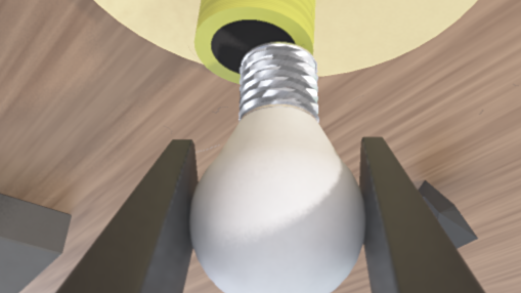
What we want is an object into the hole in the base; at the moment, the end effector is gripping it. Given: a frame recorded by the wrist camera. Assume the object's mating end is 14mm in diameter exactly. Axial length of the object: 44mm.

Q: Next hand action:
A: Tilt the object's tail end 3.2 deg to the left, pivoting on its leading end. Move the object 4.7 mm to the left and 1.9 mm toward the viewer. Then push it straight in.

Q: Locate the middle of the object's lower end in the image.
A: x=279, y=65

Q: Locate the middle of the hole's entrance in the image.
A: x=253, y=49

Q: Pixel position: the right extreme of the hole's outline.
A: x=296, y=54

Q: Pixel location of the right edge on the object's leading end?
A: x=316, y=67

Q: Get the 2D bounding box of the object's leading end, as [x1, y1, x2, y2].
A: [241, 40, 316, 87]

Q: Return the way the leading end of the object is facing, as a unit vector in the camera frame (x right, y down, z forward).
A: [-0.01, -0.86, 0.50]

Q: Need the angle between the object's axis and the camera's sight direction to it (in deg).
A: 51.3 deg

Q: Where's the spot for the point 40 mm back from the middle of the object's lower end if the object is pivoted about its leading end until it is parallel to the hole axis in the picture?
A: x=262, y=276

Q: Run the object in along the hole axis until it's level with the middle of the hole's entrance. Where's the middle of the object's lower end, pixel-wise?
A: x=279, y=59

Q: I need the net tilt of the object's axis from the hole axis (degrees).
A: 3.3 deg
